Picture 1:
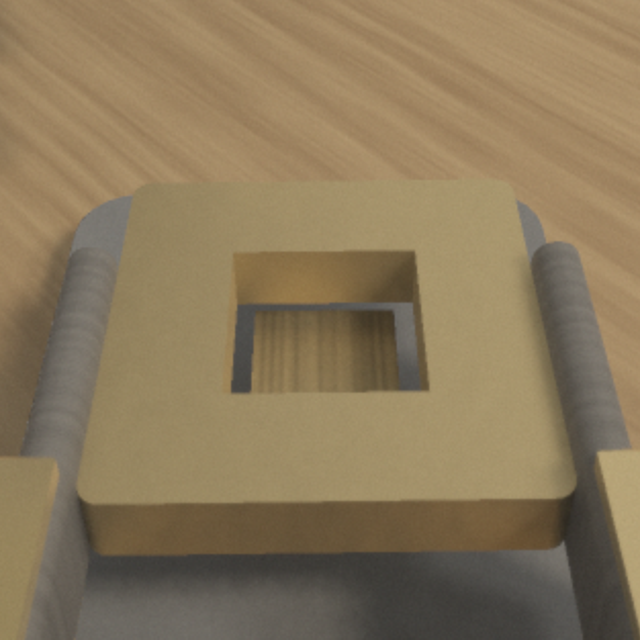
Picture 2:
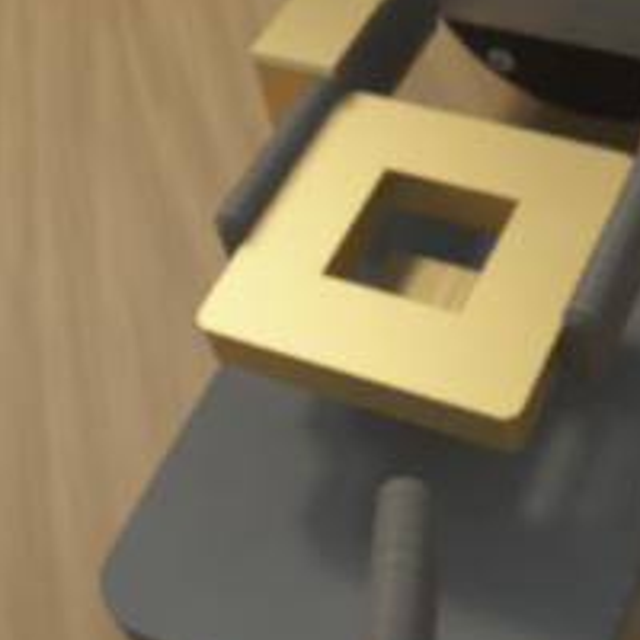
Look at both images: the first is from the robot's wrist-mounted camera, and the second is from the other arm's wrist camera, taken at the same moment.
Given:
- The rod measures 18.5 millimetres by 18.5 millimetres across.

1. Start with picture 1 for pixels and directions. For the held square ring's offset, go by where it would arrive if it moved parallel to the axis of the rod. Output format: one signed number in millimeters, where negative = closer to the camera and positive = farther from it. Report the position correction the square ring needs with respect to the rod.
4.0
